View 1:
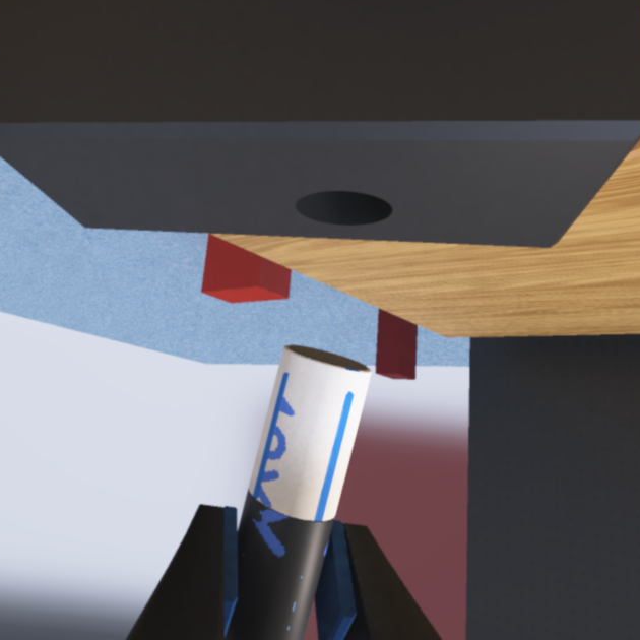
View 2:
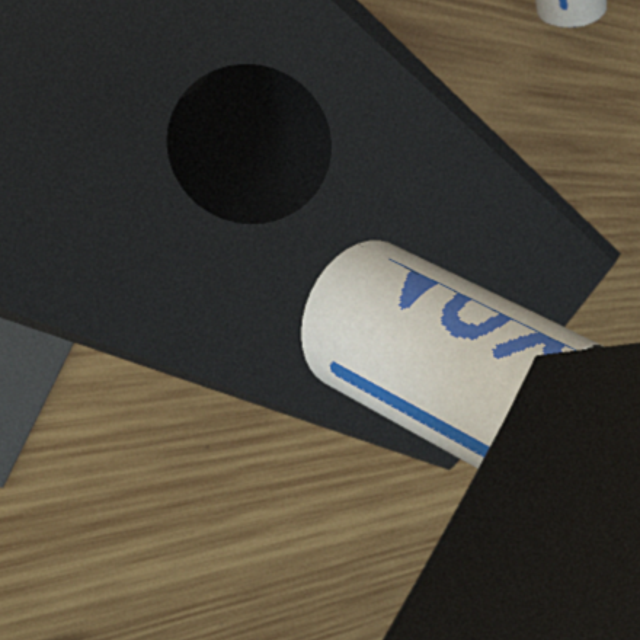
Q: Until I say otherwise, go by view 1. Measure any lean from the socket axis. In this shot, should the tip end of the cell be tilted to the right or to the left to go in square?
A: It should be tilted to the left.
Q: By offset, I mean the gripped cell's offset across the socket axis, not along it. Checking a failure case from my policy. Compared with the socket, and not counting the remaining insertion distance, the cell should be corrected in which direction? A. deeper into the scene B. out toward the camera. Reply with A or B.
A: A
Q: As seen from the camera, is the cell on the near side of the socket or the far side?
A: near
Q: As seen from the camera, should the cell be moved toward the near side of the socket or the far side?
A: far
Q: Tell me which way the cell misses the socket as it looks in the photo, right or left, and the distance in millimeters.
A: Left, 0.9 millimeters
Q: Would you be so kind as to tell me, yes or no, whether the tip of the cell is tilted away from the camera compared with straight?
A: No
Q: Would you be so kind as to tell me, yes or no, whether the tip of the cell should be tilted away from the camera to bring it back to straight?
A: Yes
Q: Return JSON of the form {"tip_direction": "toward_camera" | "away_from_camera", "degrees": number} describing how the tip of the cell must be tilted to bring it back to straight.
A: {"tip_direction": "away_from_camera", "degrees": 15.7}
